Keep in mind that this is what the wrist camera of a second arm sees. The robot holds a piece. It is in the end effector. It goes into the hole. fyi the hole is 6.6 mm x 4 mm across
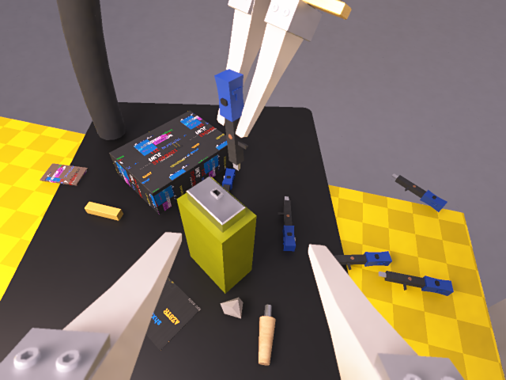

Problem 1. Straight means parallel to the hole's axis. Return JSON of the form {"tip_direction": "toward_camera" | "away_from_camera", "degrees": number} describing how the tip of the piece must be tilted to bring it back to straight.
{"tip_direction": "away_from_camera", "degrees": 5}

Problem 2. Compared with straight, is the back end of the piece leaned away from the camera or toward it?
Away from the camera

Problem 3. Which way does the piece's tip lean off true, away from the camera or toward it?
Toward

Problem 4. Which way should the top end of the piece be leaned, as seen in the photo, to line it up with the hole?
Right

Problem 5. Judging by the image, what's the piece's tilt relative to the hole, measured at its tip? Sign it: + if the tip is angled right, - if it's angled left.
4°

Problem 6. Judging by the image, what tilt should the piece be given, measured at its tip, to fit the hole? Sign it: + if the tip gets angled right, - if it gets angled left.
-4°

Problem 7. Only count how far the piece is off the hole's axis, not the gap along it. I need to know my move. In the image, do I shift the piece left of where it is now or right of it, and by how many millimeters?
Left of it, 17.9 mm

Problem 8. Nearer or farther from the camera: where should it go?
nearer
